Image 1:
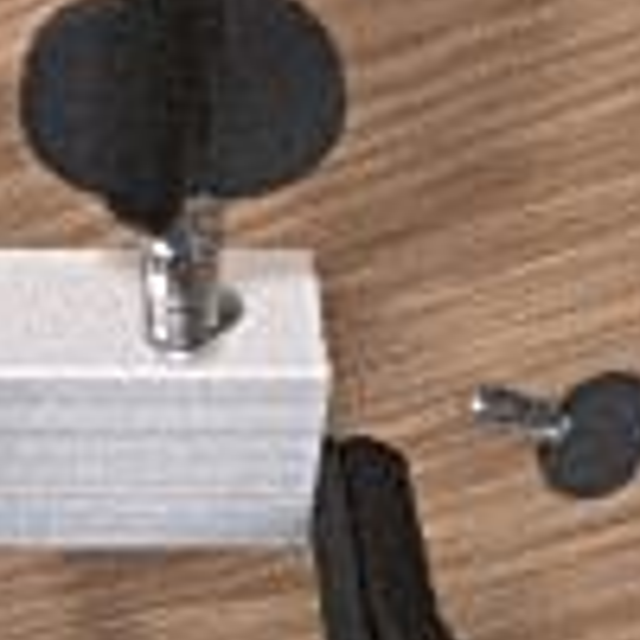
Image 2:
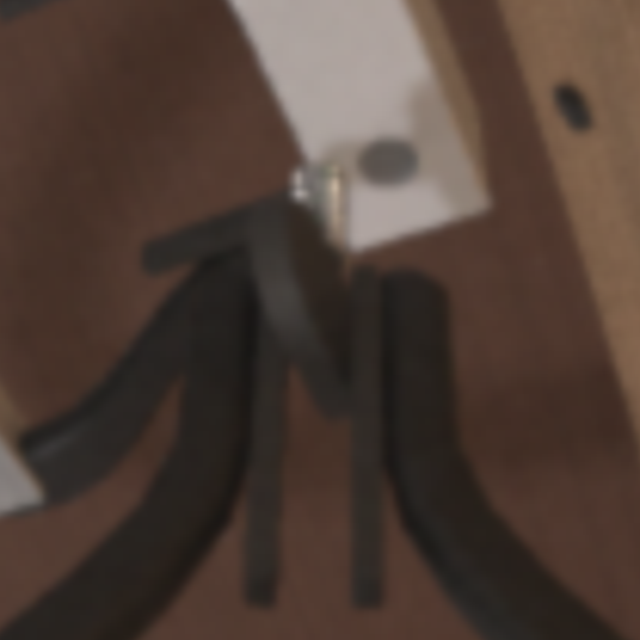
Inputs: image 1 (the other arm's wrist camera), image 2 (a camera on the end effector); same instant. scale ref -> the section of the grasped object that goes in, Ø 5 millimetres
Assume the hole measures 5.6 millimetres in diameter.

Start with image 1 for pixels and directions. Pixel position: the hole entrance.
(205, 307)
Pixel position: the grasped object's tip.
(180, 333)
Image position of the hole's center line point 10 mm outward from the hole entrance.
(211, 194)
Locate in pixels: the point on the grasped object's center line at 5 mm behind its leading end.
(181, 275)
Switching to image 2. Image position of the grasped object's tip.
(320, 181)
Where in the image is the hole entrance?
(388, 163)
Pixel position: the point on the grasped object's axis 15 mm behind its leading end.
(316, 281)
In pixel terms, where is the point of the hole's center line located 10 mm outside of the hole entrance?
(389, 227)
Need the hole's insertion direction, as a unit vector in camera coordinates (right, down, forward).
[0.03, -0.60, 0.80]
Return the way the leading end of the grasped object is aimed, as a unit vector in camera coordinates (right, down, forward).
[0.02, -0.58, 0.82]
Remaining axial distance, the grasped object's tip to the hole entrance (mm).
3 mm
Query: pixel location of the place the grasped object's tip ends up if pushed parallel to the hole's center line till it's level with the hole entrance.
(321, 164)
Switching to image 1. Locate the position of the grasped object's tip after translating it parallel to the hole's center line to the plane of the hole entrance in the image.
(179, 363)
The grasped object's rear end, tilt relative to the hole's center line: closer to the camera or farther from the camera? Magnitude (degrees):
1° farther
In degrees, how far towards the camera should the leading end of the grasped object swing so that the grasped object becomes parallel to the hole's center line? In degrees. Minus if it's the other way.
-1
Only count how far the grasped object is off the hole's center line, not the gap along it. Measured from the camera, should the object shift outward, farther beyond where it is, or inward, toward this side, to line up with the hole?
Outward
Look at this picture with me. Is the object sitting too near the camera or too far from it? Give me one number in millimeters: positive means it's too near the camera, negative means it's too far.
+6 mm
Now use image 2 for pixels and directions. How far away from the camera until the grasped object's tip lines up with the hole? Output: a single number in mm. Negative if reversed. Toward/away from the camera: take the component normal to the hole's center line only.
0
